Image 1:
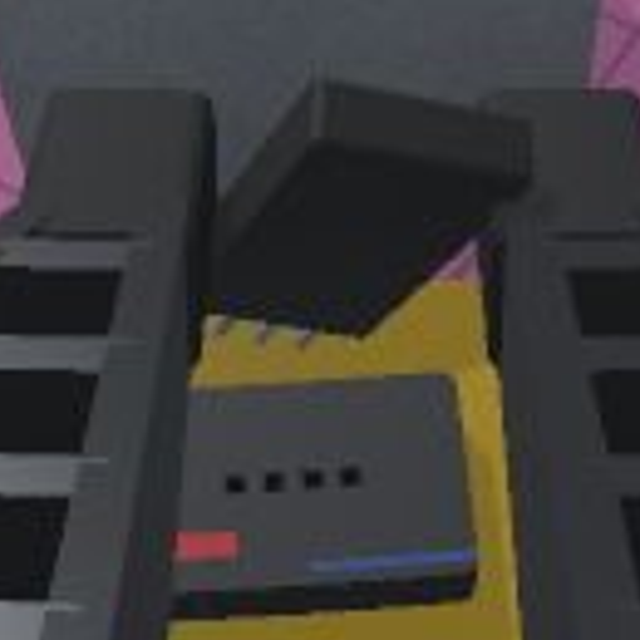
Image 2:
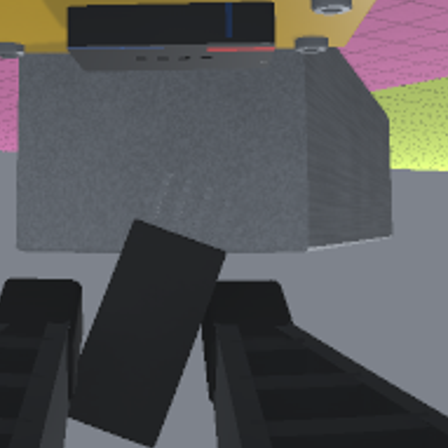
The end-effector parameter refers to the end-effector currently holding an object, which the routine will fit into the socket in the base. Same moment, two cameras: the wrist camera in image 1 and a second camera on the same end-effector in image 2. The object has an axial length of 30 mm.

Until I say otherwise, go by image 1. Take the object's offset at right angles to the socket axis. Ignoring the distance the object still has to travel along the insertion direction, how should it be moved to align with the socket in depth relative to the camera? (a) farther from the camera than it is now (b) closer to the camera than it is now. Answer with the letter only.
b
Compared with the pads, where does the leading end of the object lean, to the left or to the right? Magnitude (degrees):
20.0° left
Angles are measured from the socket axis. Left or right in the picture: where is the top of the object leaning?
Right
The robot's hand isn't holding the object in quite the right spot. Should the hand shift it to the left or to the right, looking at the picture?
It should shift it to the right.
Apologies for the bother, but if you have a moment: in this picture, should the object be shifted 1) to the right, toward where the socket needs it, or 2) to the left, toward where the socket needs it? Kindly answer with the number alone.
1
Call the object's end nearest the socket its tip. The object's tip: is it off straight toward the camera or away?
Away, by 14.0°.
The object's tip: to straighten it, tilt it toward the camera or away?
Toward, by 14.0°.
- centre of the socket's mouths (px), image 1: (293, 481)
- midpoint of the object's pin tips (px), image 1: (237, 334)
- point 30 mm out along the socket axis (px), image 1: (276, 219)
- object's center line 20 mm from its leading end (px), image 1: (351, 211)
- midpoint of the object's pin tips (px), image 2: (199, 184)
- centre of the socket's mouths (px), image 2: (173, 58)
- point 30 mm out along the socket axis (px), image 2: (174, 319)
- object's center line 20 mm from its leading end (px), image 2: (138, 345)
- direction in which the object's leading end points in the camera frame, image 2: [0.36, -0.84, 0.40]
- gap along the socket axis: 14.5 mm
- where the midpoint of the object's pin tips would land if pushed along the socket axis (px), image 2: (197, 62)
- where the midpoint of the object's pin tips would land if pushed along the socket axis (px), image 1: (249, 449)
